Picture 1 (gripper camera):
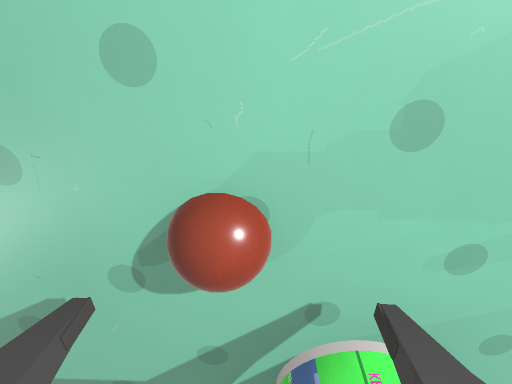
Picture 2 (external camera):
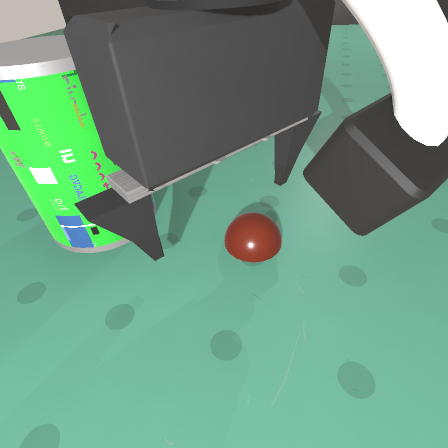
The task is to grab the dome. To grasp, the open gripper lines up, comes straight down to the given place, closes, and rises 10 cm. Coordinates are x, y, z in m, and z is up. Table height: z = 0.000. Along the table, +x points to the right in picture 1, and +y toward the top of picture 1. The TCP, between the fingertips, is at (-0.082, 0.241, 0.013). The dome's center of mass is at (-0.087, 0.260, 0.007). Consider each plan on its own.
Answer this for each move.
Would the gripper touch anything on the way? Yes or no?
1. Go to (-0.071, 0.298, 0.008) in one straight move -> No
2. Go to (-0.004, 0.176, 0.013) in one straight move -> Yes
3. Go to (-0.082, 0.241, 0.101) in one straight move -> No
